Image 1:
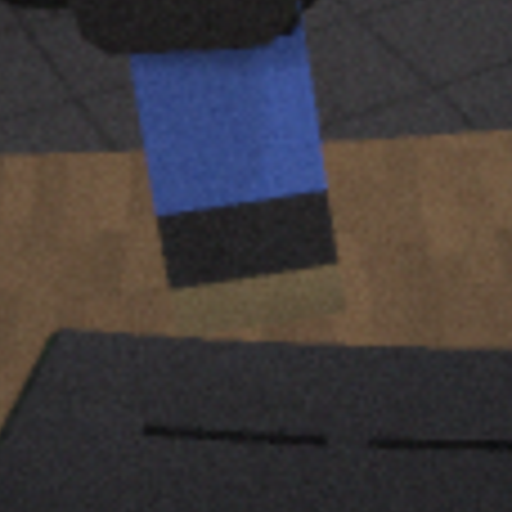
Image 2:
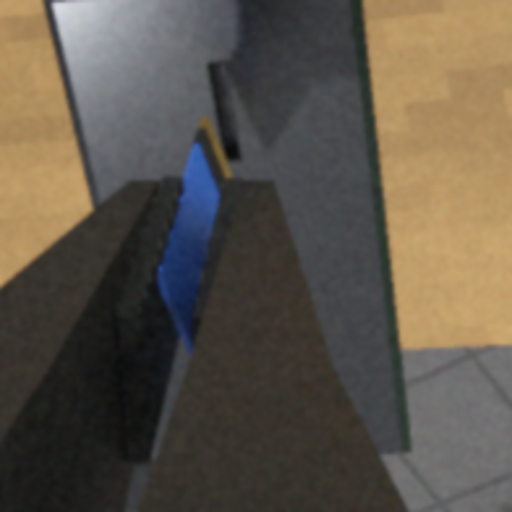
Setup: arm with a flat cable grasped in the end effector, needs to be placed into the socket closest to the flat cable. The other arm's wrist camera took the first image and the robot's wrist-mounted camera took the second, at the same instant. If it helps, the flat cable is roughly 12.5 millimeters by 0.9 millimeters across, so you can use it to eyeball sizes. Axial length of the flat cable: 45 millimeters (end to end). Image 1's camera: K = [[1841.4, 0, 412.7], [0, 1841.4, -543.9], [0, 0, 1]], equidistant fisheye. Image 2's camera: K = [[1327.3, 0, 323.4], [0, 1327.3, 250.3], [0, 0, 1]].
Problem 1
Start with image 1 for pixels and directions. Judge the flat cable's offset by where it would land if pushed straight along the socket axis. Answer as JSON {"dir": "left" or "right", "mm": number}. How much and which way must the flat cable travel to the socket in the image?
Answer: {"dir": "left", "mm": 2}
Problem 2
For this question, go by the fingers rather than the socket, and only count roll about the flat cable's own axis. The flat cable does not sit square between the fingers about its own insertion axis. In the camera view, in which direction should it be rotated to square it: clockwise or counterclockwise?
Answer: Clockwise
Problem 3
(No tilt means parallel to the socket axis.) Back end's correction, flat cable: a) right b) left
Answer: a
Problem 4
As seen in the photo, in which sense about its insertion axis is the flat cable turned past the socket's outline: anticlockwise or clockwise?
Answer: anticlockwise
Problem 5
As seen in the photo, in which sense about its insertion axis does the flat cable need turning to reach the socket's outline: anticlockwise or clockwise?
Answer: clockwise
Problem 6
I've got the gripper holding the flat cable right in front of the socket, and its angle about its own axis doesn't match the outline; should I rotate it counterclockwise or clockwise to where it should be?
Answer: Rotate it 12° clockwise.
